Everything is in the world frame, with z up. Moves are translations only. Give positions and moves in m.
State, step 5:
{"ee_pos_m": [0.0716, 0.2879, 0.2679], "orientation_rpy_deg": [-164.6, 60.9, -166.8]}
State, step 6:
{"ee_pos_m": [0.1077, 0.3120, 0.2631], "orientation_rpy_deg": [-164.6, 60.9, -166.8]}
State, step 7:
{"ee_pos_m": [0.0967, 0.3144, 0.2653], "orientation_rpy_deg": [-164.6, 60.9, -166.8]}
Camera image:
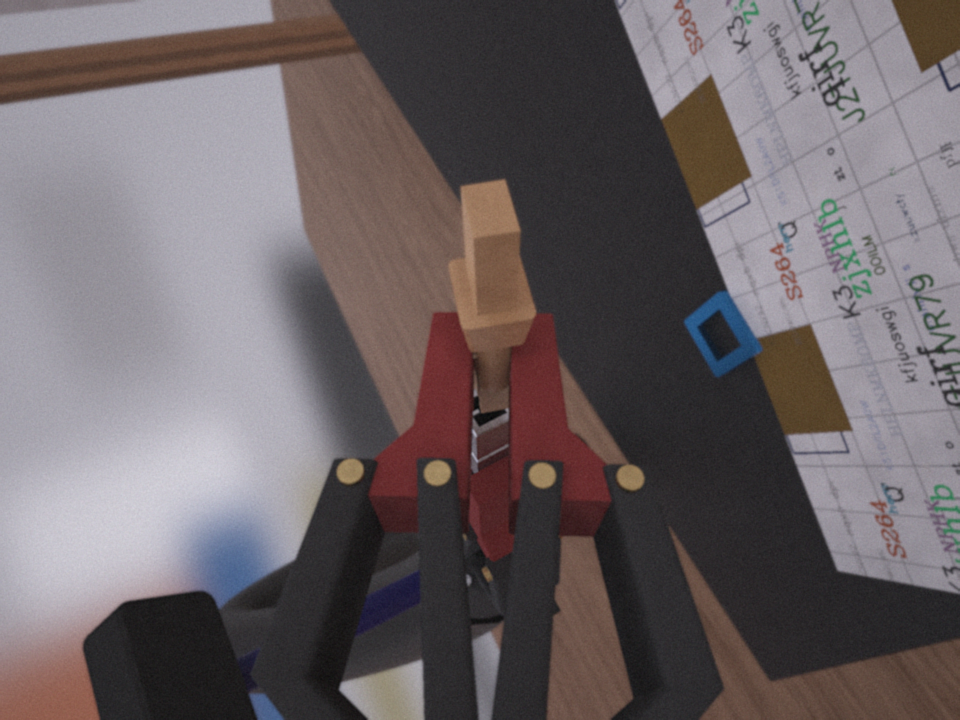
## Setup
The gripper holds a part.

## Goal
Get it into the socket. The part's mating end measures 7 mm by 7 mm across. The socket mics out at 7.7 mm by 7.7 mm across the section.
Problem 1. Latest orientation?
[-164.6, 60.9, -166.8]

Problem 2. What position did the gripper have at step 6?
[0.1077, 0.3120, 0.2631]
